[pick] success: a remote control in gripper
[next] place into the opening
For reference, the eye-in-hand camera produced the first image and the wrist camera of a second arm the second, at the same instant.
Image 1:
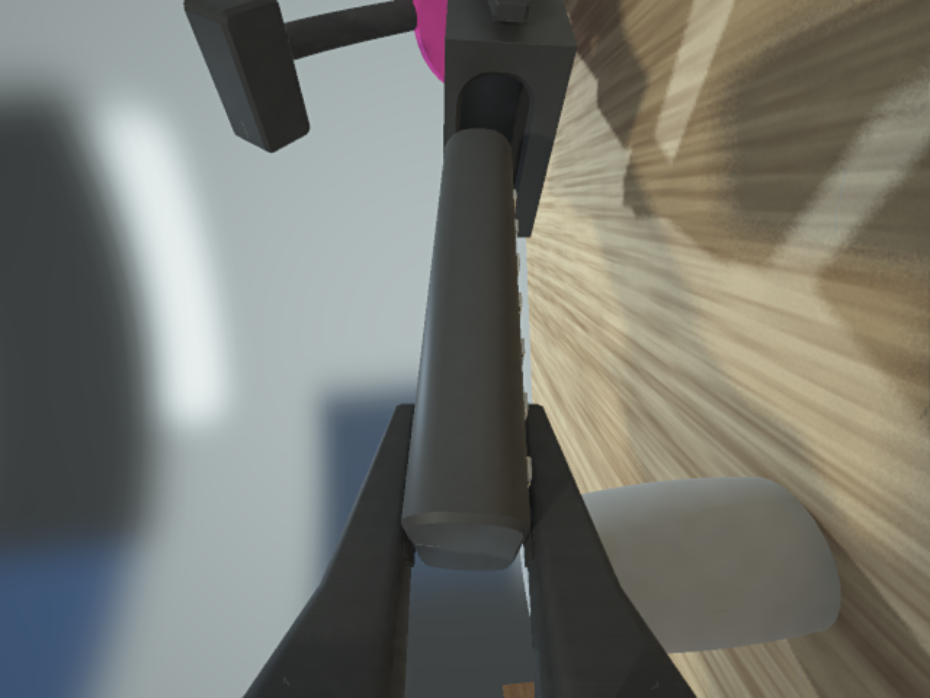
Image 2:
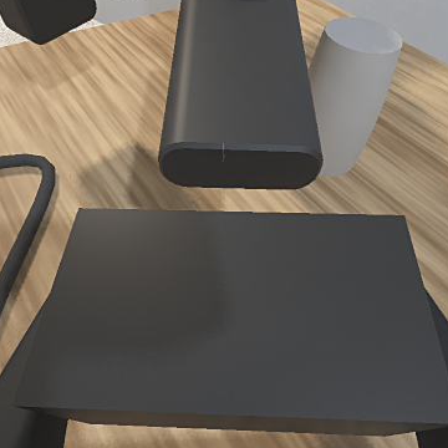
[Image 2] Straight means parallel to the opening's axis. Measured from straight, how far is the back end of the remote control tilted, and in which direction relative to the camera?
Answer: 2°, toward the camera
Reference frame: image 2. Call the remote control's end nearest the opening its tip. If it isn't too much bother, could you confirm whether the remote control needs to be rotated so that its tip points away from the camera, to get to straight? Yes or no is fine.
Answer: No
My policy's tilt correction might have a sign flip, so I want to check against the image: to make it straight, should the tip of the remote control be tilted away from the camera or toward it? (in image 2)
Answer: The tip should be tilted toward the camera.
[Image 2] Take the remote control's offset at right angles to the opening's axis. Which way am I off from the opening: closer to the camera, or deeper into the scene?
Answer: Closer to the camera.
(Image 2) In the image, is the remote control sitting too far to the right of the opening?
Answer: Yes
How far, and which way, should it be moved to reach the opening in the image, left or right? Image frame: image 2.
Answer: 2 mm left
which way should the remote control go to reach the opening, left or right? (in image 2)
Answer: left
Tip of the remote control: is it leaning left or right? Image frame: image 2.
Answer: Right.
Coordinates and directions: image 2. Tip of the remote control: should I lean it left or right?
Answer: Left.
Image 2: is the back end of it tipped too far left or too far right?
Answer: left
